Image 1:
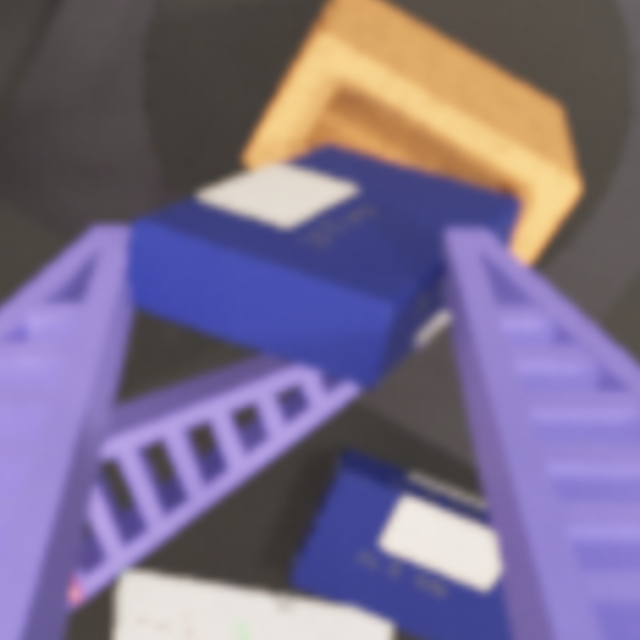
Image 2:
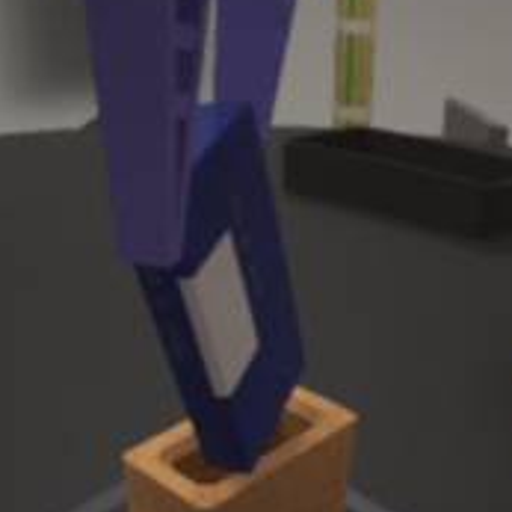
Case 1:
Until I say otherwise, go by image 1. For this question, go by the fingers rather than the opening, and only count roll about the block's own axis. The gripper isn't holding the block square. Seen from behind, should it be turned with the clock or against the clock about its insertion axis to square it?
It should be turned against the clock.
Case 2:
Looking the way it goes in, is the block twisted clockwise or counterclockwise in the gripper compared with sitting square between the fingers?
It's twisted clockwise in the gripper.
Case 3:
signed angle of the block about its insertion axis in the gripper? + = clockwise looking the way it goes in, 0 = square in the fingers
+11.7°
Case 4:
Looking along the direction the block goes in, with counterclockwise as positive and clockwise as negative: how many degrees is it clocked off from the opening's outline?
19.6°
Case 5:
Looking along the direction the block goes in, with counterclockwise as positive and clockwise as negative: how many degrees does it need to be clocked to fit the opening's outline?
-19.6°
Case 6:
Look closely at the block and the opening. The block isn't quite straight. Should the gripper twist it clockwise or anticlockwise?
clockwise
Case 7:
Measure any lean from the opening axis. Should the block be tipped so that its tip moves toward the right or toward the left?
Its tip should move toward the left.
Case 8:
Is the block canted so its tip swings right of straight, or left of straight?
Right
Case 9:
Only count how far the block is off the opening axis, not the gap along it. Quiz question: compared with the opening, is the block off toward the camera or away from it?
Away from it
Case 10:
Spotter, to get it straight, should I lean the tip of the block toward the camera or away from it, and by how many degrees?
Toward the camera, 7.4°
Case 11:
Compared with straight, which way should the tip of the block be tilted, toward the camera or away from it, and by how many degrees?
Toward the camera, 7.4°
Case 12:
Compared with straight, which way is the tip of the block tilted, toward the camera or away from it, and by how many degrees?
Away from the camera, 7.4°
